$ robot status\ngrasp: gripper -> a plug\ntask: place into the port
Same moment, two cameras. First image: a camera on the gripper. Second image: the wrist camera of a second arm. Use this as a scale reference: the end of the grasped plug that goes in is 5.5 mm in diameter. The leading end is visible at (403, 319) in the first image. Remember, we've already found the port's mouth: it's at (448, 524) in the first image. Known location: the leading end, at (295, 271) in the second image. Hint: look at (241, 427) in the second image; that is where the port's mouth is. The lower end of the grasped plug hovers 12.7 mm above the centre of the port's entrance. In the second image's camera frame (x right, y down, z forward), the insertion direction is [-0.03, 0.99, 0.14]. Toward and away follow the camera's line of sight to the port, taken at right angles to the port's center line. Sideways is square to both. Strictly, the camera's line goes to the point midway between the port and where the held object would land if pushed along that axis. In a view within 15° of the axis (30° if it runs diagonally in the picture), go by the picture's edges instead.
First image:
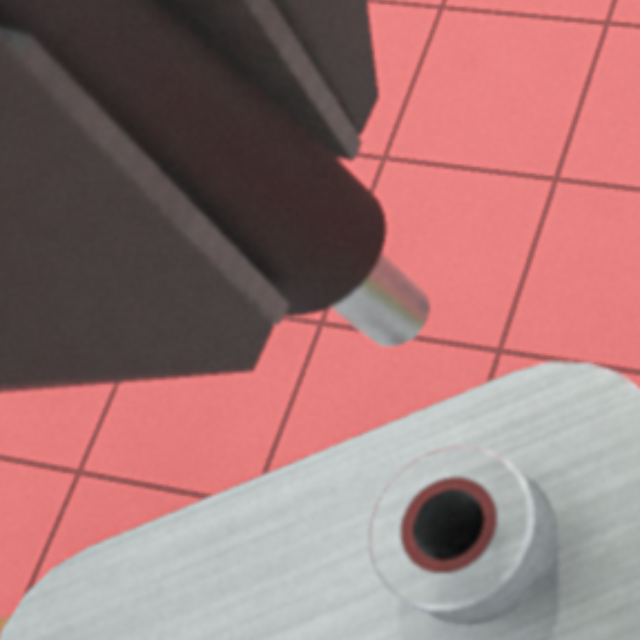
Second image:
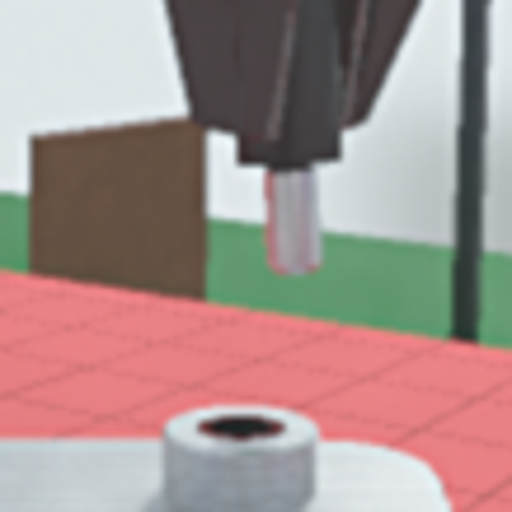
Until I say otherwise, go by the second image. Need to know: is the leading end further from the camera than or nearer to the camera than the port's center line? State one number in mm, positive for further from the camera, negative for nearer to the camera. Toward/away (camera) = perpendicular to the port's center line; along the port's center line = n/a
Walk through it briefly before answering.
The second image: leading end at (295, 271), port at (241, 427)
The first image: leading end at (403, 319), port at (448, 524)
Let g be the gap along the axis, d the offset away from the second image's camera, and s the offset to the right in the second image
s ≈ 5.0 mm
In the second image it looks 15.5 mm out along the axis: 0.96 g + 0.3 d - 0.01 s = 15.5
In the first image it looks -11.0 mm across the axis (down is positive): -0.6 d - 0.8 s = -11.0
Solving: g = 12.6 mm, d = 11.7 mm
Answer: 11.7
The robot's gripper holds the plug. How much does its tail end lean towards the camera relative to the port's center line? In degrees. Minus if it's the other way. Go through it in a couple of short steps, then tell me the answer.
If it were straight, the plug would be seen about 78° from end-on
It's seen about 81° from end-on
Its tail end leans 81 - 78 = 3° further from the camera, so its leading end points nearer to the camera
Answer: -3
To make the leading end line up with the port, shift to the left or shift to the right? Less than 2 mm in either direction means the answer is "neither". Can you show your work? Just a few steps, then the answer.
Leading end at (295, 271), port at (241, 427)
Gap along the axis ≈ 12.7 mm
Pushed straight in, it lands at (293, 393)
Its miss has a component of 51.4 px to the right
Scale that way ≈ 10.32 px/mm
Offset = 51.4 / 10.32 = 5.0 mm
Answer: left
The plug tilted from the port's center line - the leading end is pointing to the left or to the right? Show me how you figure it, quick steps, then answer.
Leading end at (295, 271)
10 mm back along its center line: (290, 172)
If it were straight, that would be at (297, 172)
The difference has a component of 7.2 px to the left
At about 10.11 px/mm, that's 7.2 / 10.11 = 0.7 mm
Its tail end leans asin(0.7 / 10) = 4° that way, so its leading end points to the right
Answer: right
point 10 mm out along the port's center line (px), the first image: (391, 486)
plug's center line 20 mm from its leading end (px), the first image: (226, 170)
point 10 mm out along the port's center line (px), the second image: (242, 323)
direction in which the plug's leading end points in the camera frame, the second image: [0.05, 0.99, 0.10]
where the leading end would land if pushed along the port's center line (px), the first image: (471, 384)
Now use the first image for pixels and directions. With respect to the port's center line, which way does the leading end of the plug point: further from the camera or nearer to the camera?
nearer
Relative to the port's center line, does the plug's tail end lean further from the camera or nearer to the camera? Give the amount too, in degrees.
further, 4°
